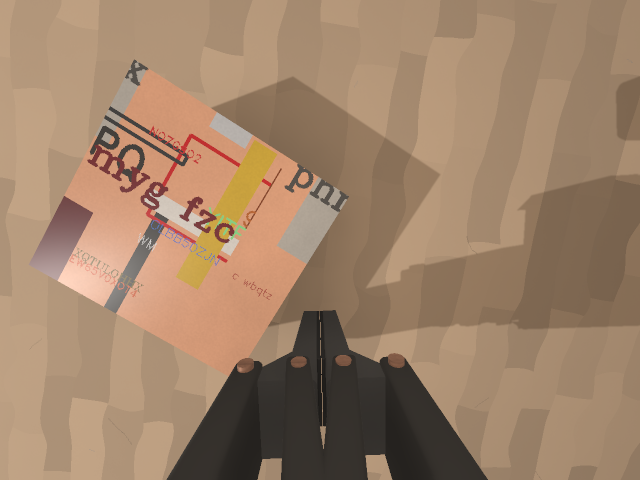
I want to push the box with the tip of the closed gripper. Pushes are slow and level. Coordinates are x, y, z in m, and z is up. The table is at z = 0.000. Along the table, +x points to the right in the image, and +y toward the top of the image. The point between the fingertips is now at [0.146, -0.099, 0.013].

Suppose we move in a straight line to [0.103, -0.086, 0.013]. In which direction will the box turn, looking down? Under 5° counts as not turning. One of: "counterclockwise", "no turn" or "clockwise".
clockwise

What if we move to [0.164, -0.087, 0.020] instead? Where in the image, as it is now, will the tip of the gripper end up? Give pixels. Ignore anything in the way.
[362, 317]

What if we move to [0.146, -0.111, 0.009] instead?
[320, 355]

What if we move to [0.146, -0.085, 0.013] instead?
[320, 306]
